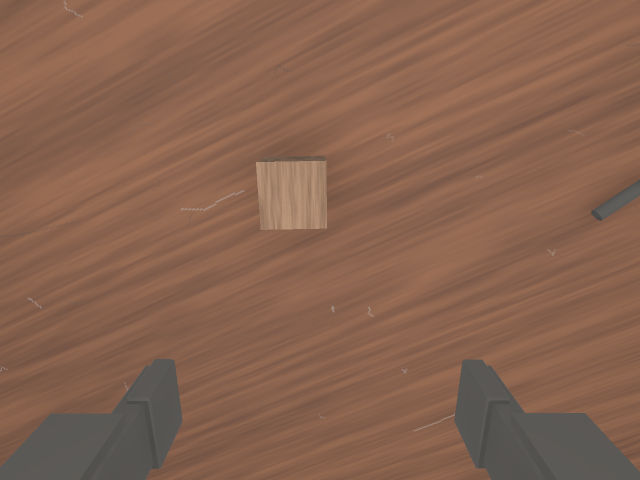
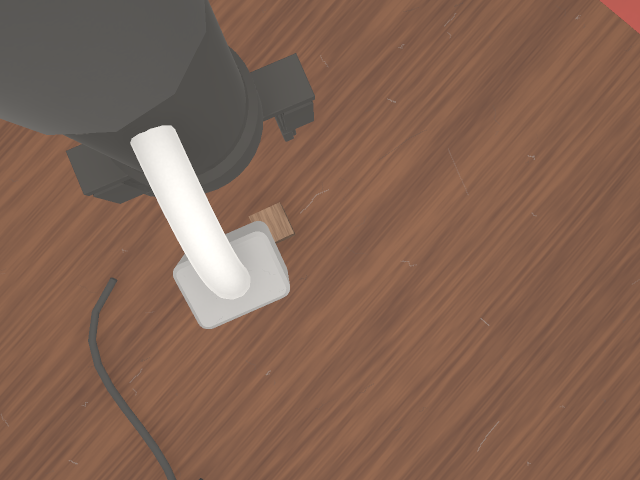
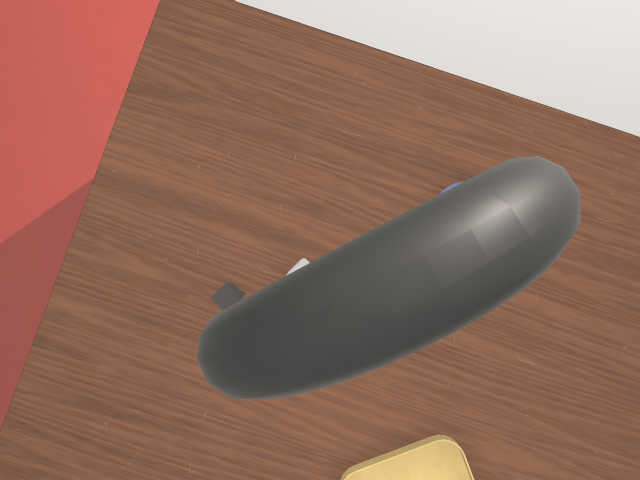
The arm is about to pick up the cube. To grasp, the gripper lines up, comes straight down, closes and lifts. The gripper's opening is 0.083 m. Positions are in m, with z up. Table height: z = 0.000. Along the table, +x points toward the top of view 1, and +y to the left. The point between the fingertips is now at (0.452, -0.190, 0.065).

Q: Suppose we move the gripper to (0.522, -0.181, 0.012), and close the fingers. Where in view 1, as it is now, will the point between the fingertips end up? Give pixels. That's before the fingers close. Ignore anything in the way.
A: (293, 141)

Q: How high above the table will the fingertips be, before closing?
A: 0.012 m

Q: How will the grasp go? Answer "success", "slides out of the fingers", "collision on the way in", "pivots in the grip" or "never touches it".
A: success

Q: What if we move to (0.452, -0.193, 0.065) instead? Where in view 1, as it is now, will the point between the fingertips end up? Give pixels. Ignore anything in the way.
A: (329, 390)

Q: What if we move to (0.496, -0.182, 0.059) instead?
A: (290, 242)

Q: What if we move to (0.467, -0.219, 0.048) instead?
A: (405, 317)

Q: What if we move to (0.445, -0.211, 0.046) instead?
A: (376, 369)

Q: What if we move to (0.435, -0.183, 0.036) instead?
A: (300, 373)

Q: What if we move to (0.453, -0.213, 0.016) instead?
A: (373, 308)

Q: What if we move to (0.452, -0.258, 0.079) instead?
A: (578, 425)

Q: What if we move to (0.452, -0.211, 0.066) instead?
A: (389, 392)
